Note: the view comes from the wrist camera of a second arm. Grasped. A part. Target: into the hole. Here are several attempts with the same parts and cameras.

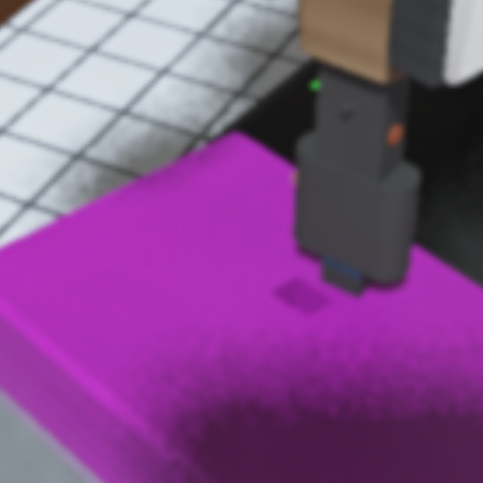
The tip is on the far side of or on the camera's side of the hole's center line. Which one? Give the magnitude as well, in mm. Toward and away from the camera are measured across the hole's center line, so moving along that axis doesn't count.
3.4 mm to the far side
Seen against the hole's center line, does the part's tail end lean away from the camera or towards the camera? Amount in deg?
0.8 degrees towards
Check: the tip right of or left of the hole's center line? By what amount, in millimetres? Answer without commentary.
5.3 mm right
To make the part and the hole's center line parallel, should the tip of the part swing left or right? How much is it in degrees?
1.5 degrees left
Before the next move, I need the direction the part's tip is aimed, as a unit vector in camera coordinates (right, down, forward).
[-0.01, 0.78, 0.62]

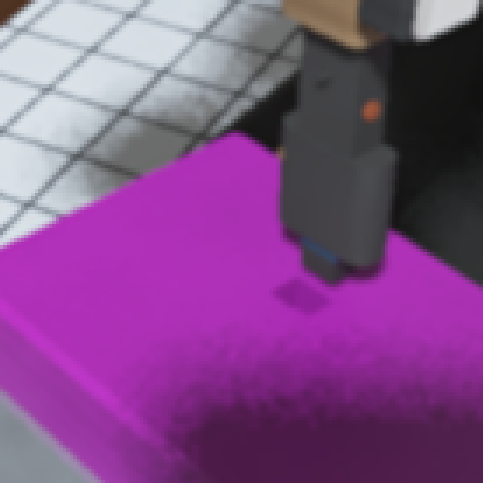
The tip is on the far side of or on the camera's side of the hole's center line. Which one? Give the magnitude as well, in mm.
2.8 mm to the far side
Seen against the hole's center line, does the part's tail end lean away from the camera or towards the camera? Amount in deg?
3.8 degrees away
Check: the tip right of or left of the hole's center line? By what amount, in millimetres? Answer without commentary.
2.8 mm right
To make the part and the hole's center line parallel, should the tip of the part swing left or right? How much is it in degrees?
0.8 degrees left
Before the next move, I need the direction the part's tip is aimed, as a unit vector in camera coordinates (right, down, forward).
[-0.03, 0.83, 0.56]

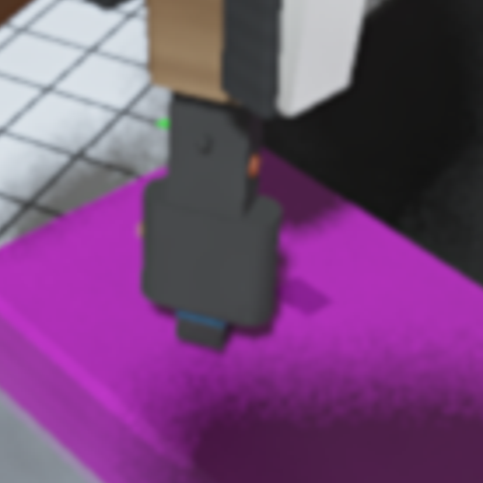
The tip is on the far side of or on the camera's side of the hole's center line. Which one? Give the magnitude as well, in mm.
10.4 mm to the camera's side
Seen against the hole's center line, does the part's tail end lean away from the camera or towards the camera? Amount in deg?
4.0 degrees away
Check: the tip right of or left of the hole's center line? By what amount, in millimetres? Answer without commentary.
10.8 mm left
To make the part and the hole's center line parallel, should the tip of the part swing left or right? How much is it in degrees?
0.7 degrees right
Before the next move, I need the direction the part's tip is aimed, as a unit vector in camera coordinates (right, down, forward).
[-0.05, 0.83, 0.56]
